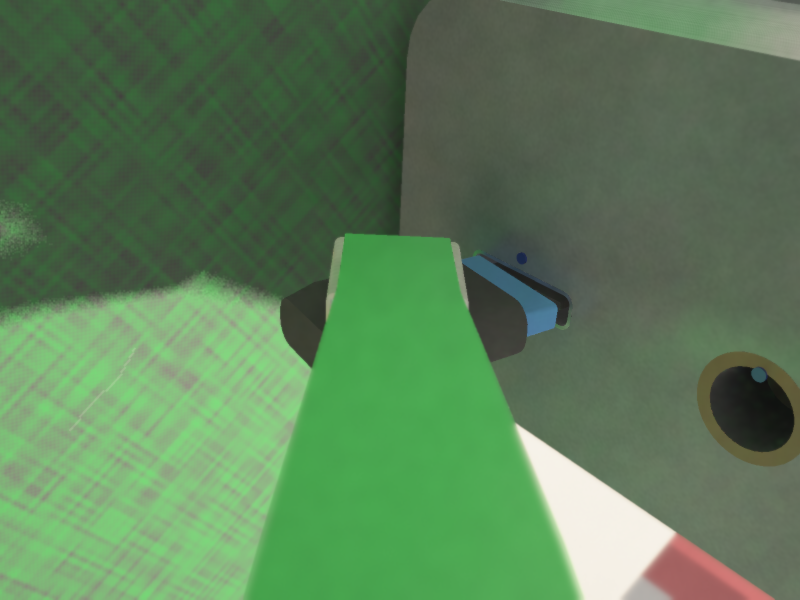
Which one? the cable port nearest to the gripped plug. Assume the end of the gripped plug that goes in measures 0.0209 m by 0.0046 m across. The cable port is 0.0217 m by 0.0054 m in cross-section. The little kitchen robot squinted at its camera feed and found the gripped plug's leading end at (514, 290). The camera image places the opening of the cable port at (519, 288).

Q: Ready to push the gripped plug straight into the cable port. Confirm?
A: Not yet. Tilt the gripped plug's tail end 3.3 degrees down in the image and 4.4 degrees toward the camera, pivoting on its tip. Then push it straight in.

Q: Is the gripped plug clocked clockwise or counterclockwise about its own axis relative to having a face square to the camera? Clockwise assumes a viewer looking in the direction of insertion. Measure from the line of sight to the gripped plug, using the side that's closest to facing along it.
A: Clockwise
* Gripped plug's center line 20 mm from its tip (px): (414, 318)
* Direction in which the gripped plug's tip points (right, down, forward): [0.84, -0.22, 0.49]
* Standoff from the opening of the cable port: 1.1 mm
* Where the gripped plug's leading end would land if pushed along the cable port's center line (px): (519, 288)
